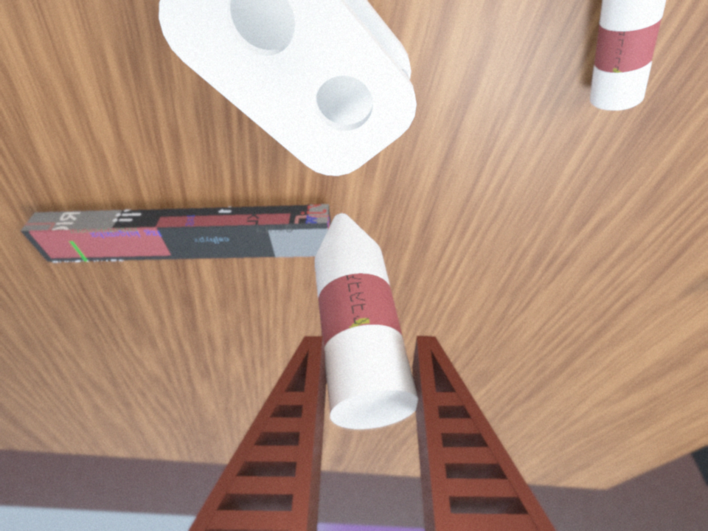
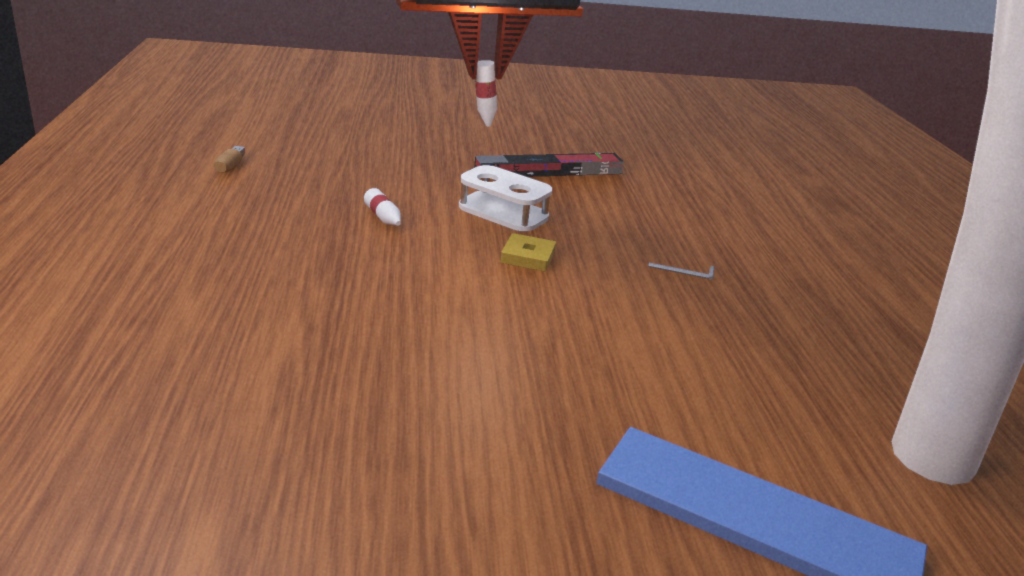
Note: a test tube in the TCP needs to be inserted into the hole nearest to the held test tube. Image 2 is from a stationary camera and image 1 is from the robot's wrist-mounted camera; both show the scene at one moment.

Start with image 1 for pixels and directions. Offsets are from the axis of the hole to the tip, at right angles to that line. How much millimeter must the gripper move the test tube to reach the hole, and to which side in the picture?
1 mm to the left
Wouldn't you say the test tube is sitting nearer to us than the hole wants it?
No
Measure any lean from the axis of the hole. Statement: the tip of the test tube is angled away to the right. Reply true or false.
false
